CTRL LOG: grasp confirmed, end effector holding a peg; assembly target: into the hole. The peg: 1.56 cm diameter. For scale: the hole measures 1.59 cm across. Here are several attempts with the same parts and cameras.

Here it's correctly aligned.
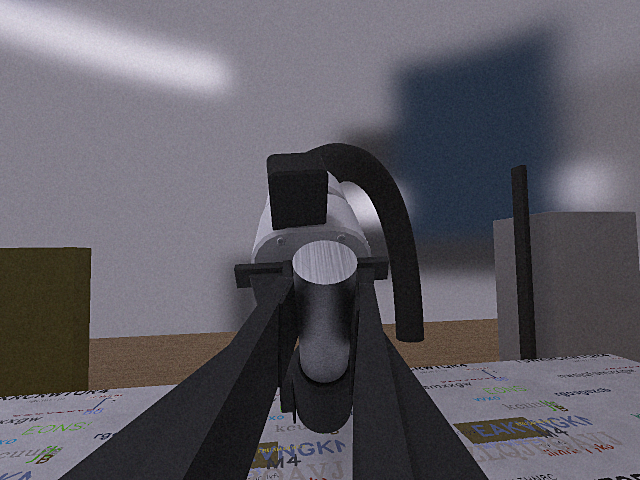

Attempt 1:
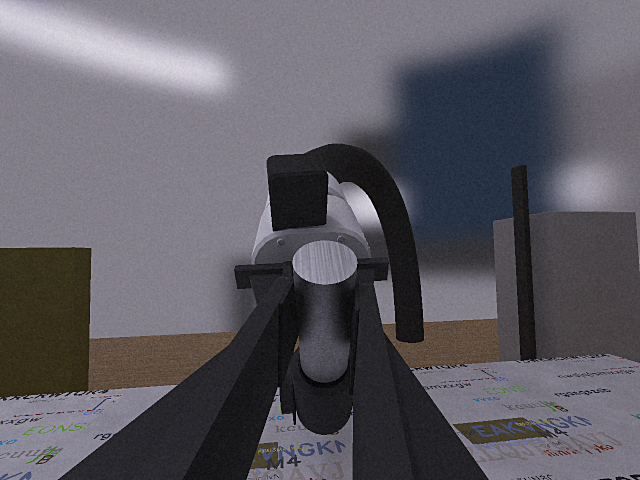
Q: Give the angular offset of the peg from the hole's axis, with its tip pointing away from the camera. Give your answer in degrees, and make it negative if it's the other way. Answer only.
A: 0.0

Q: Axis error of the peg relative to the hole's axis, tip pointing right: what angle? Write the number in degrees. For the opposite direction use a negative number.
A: 0.0

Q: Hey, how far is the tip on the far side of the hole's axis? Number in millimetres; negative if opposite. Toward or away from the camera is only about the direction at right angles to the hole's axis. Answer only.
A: 0.2

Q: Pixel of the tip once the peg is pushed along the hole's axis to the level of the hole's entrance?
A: (324, 363)

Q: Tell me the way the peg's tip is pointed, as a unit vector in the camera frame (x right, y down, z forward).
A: [0.00, 0.78, 0.62]

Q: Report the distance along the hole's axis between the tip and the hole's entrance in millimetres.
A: 2.2 mm

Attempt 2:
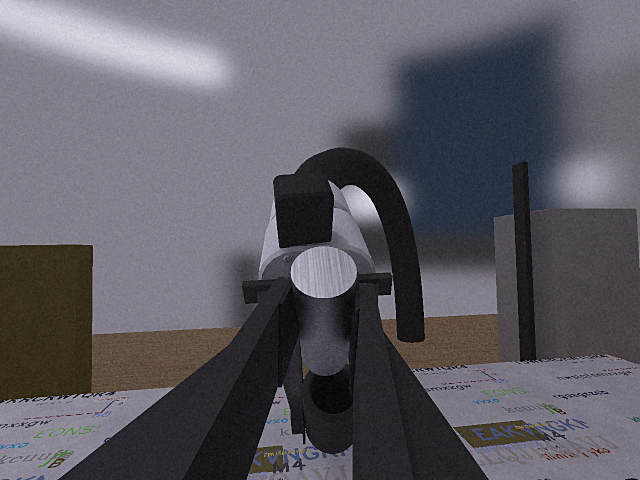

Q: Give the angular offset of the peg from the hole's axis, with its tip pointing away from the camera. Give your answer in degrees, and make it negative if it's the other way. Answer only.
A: 6.2

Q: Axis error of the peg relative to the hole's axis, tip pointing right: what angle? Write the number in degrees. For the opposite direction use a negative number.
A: 0.4

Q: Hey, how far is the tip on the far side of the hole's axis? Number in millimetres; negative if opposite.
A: 5.8

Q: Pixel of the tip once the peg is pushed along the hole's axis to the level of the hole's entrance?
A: (324, 372)

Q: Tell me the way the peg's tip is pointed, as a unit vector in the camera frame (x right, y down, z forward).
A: [0.02, 0.70, 0.72]

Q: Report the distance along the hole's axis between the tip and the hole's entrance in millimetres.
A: 13.5 mm

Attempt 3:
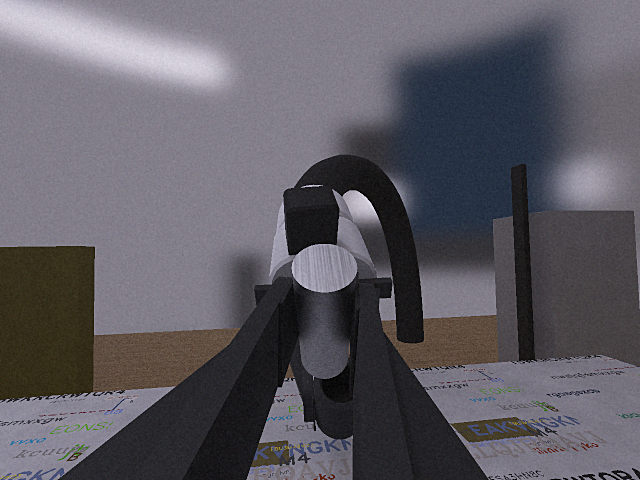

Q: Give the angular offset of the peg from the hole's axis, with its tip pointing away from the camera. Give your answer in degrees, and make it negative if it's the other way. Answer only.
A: 3.4

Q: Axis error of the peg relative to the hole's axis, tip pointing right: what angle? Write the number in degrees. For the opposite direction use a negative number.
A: 0.0

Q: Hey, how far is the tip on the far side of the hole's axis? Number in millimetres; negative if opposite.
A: -5.2

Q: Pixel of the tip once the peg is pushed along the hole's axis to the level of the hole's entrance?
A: (324, 393)

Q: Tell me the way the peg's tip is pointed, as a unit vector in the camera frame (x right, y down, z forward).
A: [0.01, 0.73, 0.68]

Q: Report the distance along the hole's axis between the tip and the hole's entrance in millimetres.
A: 27.4 mm

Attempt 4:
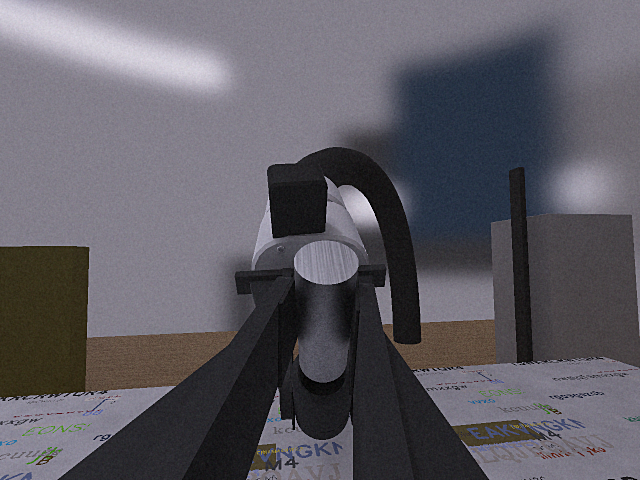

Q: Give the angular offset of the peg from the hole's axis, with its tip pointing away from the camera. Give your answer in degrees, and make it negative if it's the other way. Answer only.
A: 0.0

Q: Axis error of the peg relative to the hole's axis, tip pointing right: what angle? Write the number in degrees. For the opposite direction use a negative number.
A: -0.5

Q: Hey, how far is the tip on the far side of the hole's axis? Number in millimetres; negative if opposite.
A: -0.1

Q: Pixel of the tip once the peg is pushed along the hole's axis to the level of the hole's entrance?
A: (322, 371)

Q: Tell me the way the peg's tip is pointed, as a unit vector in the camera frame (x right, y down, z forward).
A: [-0.01, 0.78, 0.62]

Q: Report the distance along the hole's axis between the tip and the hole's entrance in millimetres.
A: 7.9 mm

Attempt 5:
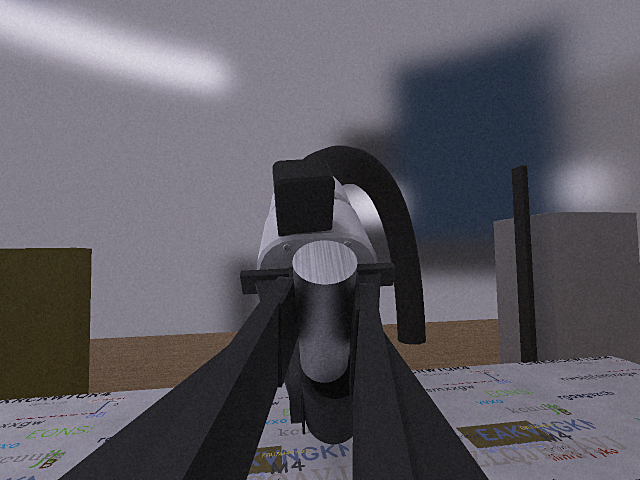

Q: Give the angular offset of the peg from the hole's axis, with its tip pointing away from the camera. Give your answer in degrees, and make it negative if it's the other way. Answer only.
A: 0.0

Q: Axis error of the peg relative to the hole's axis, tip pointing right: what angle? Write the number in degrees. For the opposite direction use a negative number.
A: 0.0

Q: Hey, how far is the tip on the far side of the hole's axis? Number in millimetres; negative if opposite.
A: 2.4

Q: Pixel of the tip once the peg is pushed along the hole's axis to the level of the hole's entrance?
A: (324, 366)

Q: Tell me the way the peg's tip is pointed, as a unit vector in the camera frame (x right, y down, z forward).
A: [0.00, 0.78, 0.62]

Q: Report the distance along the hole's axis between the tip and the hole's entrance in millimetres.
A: 4.2 mm

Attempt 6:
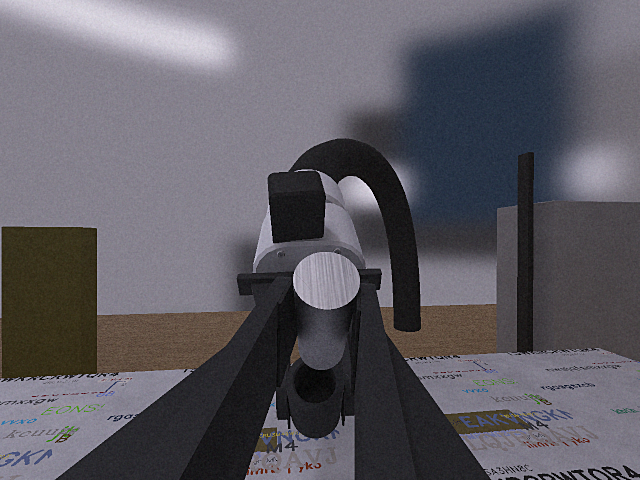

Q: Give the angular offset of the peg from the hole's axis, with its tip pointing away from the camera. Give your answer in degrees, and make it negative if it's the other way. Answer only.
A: 9.4

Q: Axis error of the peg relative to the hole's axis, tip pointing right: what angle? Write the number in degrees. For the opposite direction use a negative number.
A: -1.2

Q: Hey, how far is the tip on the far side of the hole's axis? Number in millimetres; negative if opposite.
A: 2.9

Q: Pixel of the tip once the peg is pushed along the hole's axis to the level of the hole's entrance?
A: (320, 372)

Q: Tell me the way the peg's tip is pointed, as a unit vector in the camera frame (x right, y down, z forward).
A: [-0.02, 0.62, 0.78]

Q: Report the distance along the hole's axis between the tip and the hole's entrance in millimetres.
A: 19.5 mm

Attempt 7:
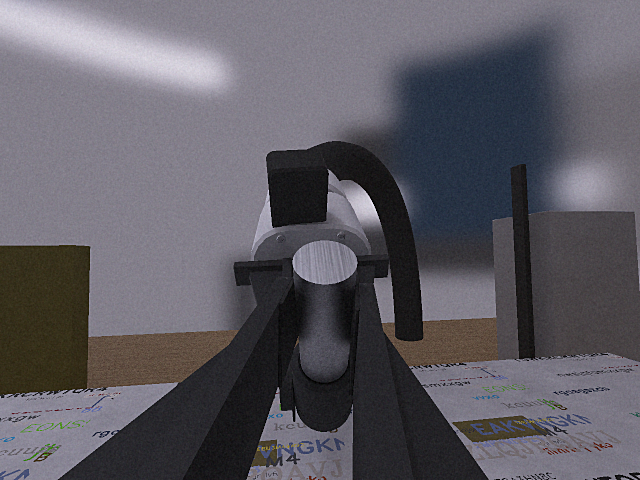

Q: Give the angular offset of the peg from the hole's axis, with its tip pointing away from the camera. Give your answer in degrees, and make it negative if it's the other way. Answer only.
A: -0.2

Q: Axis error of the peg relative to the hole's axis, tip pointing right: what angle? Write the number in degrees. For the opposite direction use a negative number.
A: 0.2

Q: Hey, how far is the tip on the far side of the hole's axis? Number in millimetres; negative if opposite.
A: 0.0

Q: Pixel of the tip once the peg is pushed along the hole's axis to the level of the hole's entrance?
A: (324, 359)

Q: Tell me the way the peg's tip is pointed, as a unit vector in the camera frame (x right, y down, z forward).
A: [0.00, 0.78, 0.62]

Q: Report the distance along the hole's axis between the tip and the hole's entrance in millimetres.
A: 0.2 mm
